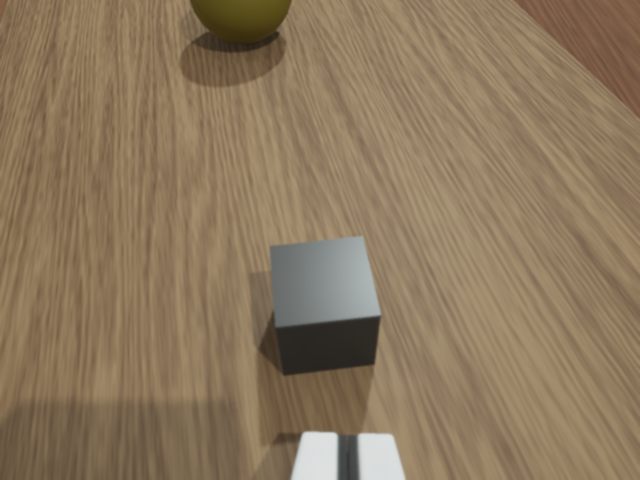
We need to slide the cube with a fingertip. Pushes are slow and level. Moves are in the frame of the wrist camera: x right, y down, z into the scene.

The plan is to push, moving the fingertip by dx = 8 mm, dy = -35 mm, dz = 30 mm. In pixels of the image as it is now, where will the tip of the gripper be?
(367, 296)

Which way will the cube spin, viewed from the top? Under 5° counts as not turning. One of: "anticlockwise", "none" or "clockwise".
anticlockwise
